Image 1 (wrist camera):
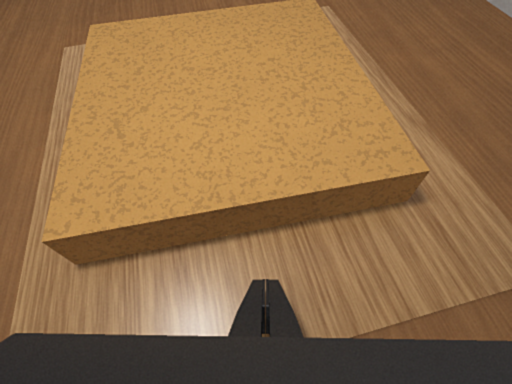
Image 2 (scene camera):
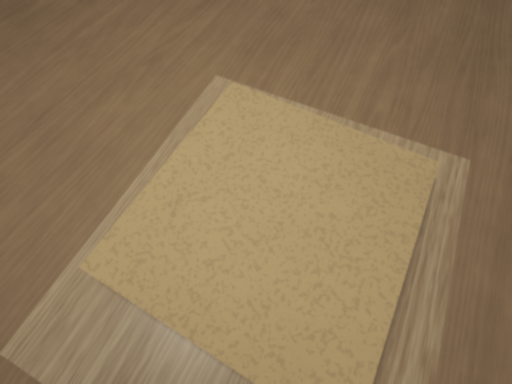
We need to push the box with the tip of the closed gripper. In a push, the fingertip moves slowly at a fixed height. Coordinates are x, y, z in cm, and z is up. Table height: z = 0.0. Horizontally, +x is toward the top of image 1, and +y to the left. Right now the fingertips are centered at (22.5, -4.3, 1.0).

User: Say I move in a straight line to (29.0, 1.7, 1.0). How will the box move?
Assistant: It slides, and turns clockwise by about 15° (seen from above).

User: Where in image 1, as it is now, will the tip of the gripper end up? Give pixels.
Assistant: (172, 189)

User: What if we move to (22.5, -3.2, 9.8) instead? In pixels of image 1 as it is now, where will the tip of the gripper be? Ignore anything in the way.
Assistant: (227, 200)

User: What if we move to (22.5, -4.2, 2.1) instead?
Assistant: (264, 284)
